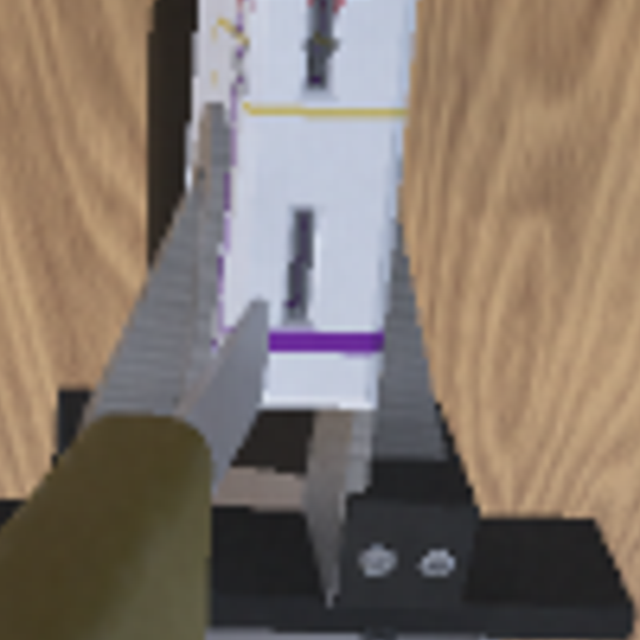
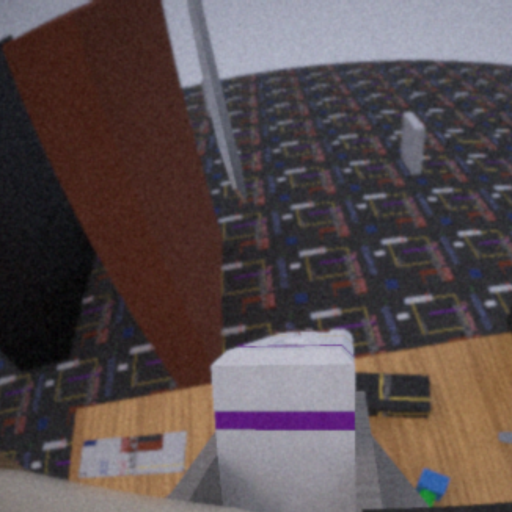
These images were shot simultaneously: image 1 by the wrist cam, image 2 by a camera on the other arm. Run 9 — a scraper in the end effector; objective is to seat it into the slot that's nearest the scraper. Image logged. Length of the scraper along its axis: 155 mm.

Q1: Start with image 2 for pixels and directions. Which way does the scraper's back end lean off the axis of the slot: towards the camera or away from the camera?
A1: Away
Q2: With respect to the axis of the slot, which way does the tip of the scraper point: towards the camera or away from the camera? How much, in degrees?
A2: Towards, 3°
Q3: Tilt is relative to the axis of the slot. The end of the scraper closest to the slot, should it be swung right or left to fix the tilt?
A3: It should be swung left.
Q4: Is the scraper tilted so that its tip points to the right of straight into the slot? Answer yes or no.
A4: yes
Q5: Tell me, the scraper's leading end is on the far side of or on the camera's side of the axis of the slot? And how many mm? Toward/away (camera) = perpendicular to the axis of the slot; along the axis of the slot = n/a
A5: Camera's side, 1.9 mm
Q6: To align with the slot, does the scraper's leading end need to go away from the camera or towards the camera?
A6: Away
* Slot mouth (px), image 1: [302, 265]
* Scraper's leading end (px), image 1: [265, 339]
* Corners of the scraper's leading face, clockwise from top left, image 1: [264, 299], [270, 299], [266, 378], [260, 378]
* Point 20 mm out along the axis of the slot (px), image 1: [330, 301]
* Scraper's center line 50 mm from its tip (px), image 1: [193, 458]
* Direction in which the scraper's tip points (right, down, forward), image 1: [0.26, -0.32, 0.91]
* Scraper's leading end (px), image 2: [240, 196]
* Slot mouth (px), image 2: [289, 341]
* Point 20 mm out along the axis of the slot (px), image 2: [288, 225]
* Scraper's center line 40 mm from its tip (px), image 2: [199, 25]
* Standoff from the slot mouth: 24.9 mm
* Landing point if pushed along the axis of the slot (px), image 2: [241, 344]
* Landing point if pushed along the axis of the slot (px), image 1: [236, 291]
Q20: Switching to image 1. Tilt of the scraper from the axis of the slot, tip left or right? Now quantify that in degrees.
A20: Right, 15°
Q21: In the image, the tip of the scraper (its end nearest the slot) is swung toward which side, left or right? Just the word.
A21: right
